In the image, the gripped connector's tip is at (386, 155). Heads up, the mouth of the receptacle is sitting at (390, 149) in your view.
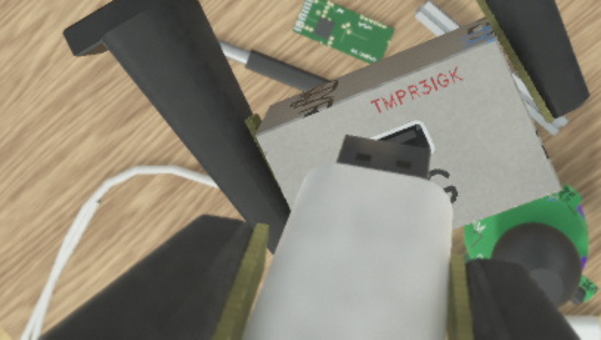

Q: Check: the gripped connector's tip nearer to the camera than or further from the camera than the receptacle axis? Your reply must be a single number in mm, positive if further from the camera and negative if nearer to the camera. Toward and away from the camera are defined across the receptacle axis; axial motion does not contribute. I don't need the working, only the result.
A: -8.4
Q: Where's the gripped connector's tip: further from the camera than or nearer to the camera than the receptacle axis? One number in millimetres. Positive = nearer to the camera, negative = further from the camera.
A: +8.4
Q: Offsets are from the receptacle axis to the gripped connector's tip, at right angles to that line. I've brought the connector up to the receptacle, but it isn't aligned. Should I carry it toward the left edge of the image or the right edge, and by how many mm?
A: The right edge, 0.6 mm
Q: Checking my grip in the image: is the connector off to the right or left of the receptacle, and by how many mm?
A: Left, 0.6 mm
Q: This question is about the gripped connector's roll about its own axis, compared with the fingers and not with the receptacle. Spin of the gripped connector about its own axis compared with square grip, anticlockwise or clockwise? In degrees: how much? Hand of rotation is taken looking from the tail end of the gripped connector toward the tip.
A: 0°
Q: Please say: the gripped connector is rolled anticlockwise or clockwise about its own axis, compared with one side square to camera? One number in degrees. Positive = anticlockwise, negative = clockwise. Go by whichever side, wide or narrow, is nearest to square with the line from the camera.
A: +5
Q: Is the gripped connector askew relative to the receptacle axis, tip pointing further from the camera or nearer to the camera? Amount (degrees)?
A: 6° nearer
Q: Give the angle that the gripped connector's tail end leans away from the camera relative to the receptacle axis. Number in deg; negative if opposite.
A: +6
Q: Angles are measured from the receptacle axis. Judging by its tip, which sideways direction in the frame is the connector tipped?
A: Right
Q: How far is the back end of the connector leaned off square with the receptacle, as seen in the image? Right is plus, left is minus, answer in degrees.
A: -4°
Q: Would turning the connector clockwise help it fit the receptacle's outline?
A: No.
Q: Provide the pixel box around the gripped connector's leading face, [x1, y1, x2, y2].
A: [341, 133, 431, 177]
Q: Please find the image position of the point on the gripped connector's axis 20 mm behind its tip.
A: (367, 238)
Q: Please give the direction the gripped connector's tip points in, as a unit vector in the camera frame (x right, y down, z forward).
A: [0.20, -0.27, 0.94]
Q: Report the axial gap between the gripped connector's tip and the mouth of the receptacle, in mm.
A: 23.3
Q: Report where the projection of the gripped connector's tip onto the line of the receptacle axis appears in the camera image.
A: (387, 213)
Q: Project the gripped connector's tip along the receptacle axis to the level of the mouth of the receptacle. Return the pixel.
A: (389, 101)
